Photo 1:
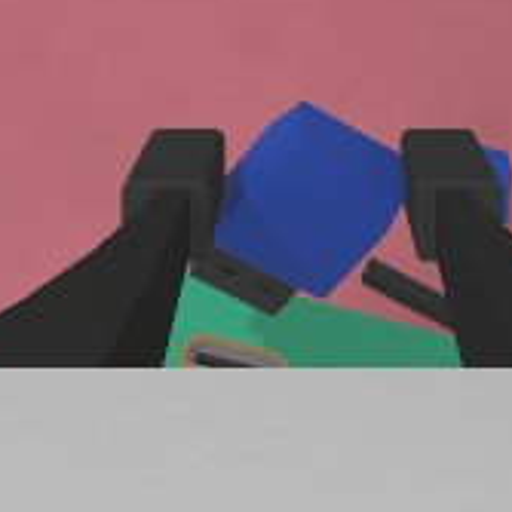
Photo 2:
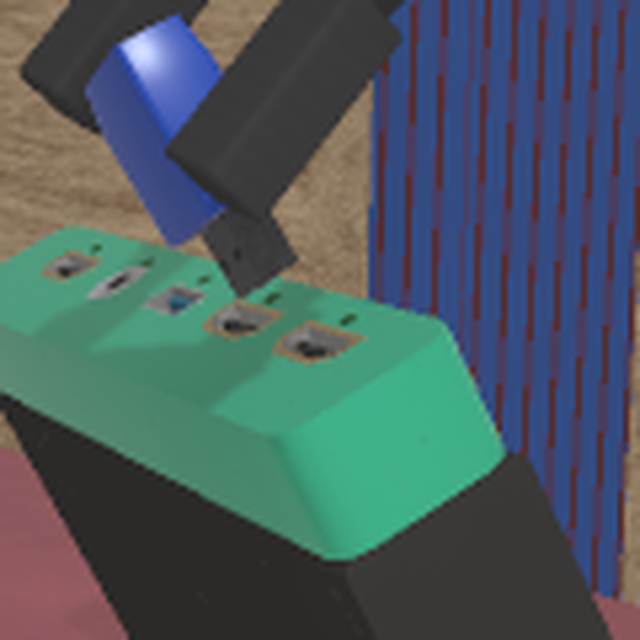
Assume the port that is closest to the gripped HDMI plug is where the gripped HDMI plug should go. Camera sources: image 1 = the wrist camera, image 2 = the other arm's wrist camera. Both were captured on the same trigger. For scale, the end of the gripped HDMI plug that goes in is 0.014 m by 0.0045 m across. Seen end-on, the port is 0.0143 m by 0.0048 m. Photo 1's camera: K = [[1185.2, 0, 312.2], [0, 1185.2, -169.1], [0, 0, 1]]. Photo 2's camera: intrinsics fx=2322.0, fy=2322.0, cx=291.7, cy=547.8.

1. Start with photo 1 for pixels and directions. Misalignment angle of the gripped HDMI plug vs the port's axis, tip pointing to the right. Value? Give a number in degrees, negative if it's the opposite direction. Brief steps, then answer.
Tip at [232, 285]
30 mm back along its center line: [353, 149]
If it were straight, that would be at [288, 118]
The difference has a component of 71.1 px to the right
At about 7.59 px/mm, that's 71.1 / 7.59 = 9.4 mm
Its rear end leans asin(9.4 / 30) = 18° that way, so its tip points to the left
So: -18
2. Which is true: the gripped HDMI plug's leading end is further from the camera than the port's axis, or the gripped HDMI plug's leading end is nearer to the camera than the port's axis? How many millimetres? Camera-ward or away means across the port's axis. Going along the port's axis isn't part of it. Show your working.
Photo 1: tip at [232, 285], port at [236, 360]
Photo 2: tip at [266, 282], port at [313, 343]
Let g be the gap along the axis, d the offset away from photo 1's camera, and s the offset to the right in photo 1
s ≈ -4.1 mm
In photo 1 it looks 8.9 mm out along the axis: 0.69 g + 0.73 d + 0.01 s = 8.9
In photo 2 it looks 8.6 mm out along the axis: 0.95 g - 0.05 d + 0.3 s = 8.6
Solving: g = 10.5 mm, d = 2.4 mm
So: 2.4 mm further
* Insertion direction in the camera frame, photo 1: [-0.28, 0.88, 0.38]
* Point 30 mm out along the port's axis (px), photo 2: [199, 115]
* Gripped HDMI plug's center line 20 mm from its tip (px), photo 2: [175, 129]
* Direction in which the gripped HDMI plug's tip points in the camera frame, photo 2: [0.51, 0.86, 0.07]
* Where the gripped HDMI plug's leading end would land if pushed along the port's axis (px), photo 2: [305, 360]
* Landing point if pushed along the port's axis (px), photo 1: [214, 338]
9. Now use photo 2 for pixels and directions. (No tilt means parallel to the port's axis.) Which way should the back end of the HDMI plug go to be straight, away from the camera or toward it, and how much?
Toward the camera, 18 degrees.
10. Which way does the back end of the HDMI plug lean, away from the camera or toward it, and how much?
Away from the camera, 18 degrees.
